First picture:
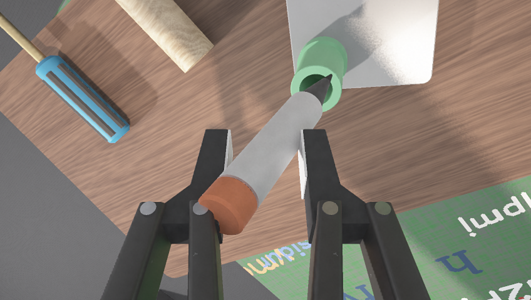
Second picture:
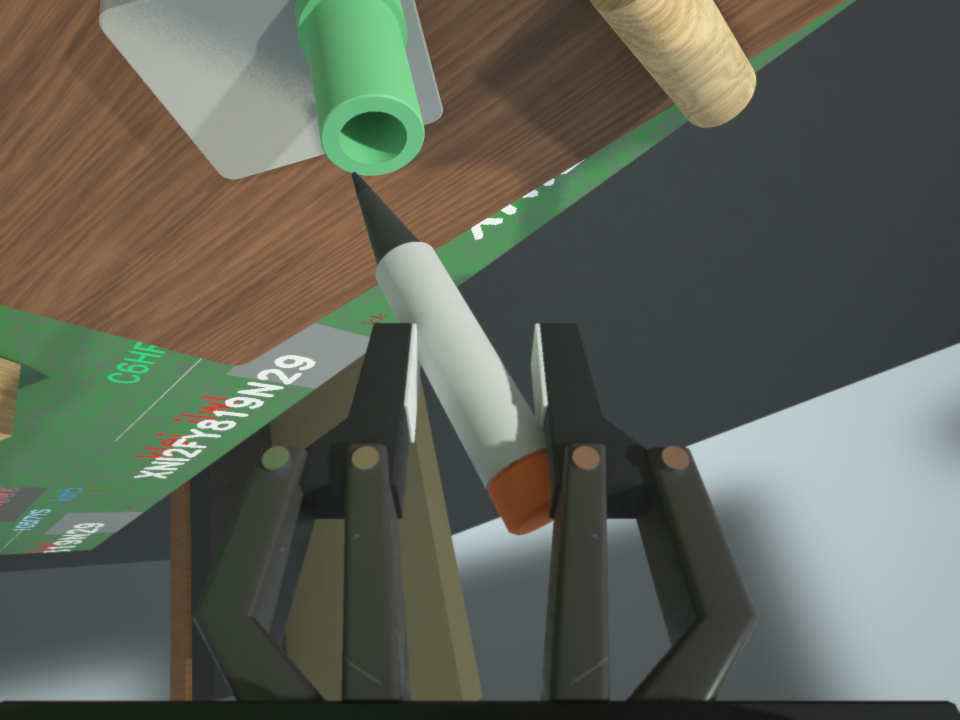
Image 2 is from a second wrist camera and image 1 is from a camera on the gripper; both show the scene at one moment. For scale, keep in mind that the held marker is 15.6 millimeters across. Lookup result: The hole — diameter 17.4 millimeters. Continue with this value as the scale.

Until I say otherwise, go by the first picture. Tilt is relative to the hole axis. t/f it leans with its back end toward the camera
false
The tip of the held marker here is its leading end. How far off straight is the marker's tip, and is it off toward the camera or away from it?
7°, toward the camera
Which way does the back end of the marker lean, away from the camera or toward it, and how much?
Away from the camera, 7 degrees.
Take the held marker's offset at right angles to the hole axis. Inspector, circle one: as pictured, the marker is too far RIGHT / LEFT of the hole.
Right
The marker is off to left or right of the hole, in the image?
Right
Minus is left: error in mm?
6.1 mm
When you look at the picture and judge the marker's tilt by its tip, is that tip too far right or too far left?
The tip is too far right.
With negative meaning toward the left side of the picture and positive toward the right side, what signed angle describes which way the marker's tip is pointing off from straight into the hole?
+14°
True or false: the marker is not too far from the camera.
True
